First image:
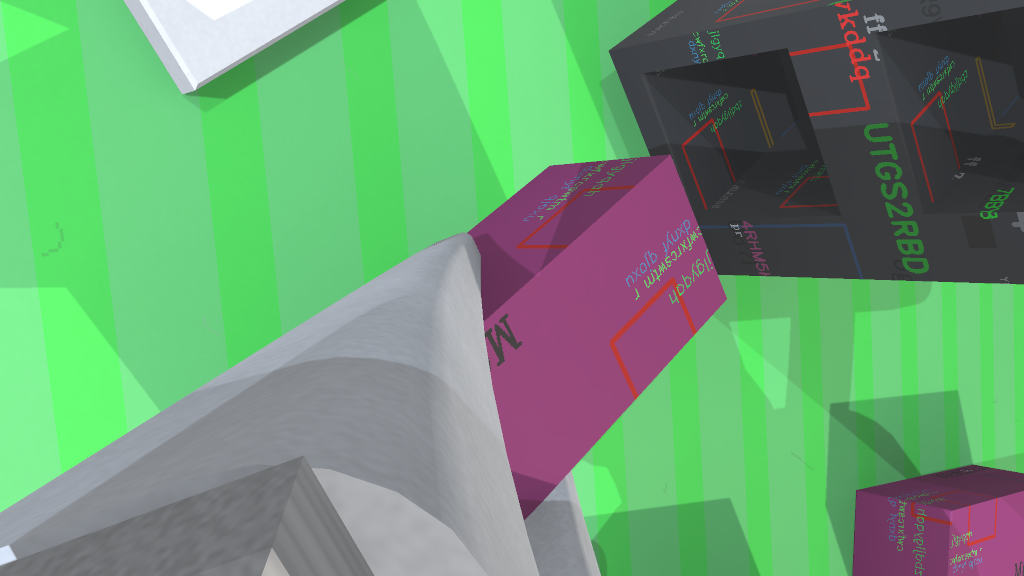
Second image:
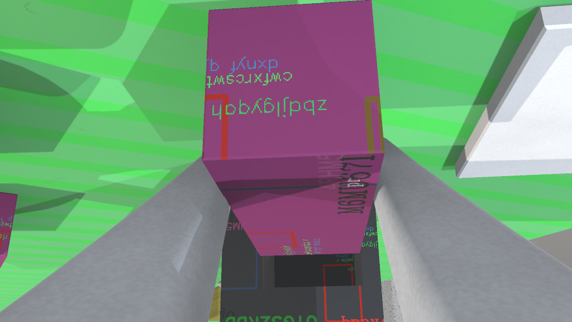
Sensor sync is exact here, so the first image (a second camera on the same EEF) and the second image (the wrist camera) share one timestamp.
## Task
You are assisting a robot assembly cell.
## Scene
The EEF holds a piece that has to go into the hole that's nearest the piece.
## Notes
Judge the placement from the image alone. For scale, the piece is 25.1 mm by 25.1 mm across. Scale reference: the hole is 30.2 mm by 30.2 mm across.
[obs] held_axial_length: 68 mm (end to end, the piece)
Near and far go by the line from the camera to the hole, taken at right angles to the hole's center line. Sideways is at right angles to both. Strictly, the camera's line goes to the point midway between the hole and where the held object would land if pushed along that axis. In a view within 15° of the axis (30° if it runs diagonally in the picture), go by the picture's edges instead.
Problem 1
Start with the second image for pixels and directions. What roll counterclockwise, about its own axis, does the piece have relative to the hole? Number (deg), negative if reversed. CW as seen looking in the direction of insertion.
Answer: 0.0
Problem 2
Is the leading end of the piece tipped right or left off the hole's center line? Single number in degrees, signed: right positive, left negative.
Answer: 0.3
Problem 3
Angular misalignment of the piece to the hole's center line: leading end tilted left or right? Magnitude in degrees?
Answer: right, 0.3 degrees
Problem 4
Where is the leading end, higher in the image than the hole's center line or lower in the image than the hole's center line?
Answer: higher
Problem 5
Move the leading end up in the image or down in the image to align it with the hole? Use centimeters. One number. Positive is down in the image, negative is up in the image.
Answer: 0.13
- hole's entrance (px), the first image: (737, 142)
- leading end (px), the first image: (637, 229)
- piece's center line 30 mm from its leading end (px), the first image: (516, 342)
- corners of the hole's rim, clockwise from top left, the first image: (640, 73), (787, 48), (841, 215), (696, 219)
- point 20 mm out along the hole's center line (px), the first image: (672, 202)
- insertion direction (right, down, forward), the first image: [0.65, -0.56, 0.52]
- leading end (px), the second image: (308, 207)
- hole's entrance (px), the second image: (311, 237)
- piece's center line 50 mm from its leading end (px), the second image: (297, 127)
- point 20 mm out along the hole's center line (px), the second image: (309, 220)
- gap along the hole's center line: 2.82 cm
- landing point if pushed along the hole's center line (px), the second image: (311, 233)
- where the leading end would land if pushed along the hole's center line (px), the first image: (731, 142)
